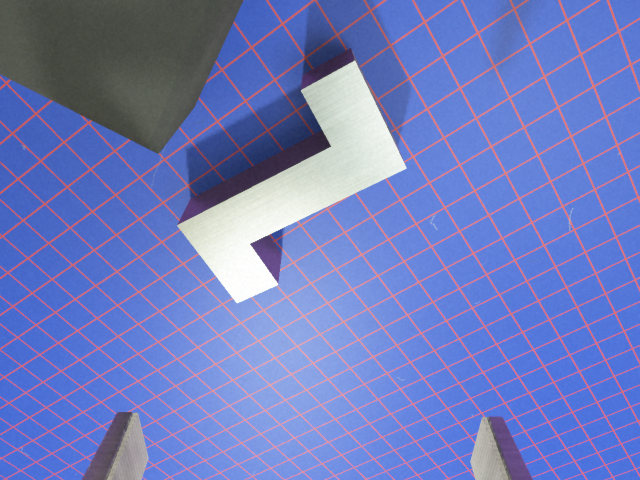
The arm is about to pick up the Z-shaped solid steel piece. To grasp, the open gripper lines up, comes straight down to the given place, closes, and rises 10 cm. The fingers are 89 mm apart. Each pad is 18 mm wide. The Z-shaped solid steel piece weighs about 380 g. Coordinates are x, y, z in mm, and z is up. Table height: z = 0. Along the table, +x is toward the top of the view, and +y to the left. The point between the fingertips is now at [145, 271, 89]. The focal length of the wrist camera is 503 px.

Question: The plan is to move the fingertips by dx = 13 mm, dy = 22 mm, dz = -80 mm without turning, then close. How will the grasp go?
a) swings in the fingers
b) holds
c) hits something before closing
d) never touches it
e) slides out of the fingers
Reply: b

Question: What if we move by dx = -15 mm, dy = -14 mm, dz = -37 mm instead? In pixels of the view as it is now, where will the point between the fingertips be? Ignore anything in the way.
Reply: [354, 376]

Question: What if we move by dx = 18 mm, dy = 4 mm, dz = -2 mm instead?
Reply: [292, 382]
